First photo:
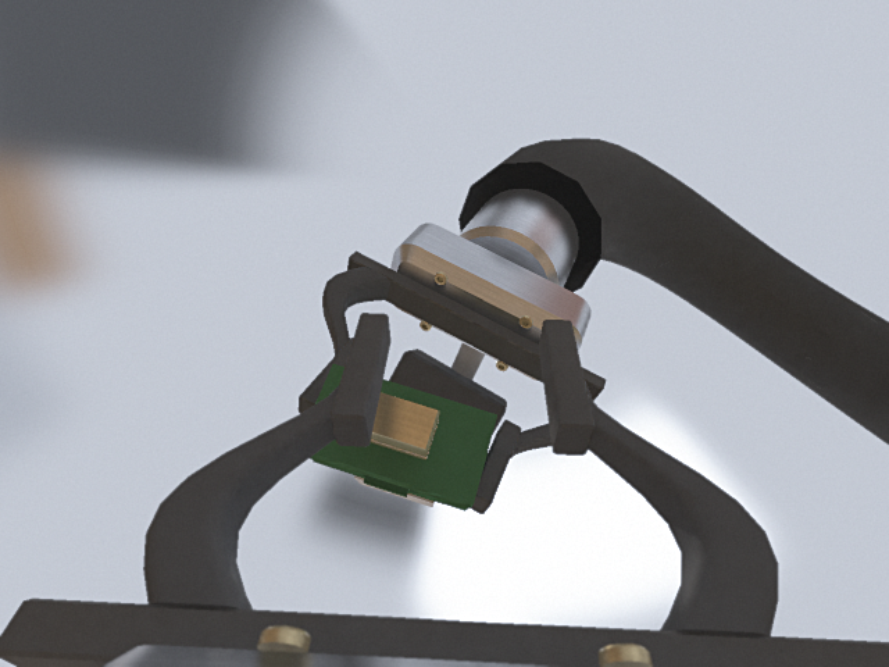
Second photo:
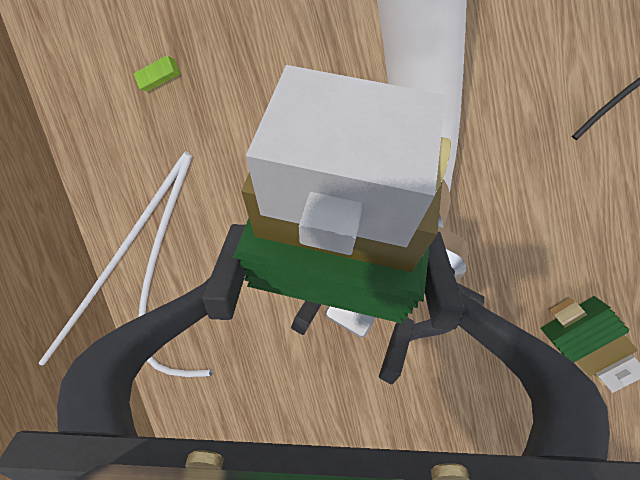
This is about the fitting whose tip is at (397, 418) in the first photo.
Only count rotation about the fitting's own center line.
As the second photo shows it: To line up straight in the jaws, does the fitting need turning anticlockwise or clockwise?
Anticlockwise
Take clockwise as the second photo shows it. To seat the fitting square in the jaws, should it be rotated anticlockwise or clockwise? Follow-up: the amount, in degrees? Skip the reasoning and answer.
11° anticlockwise
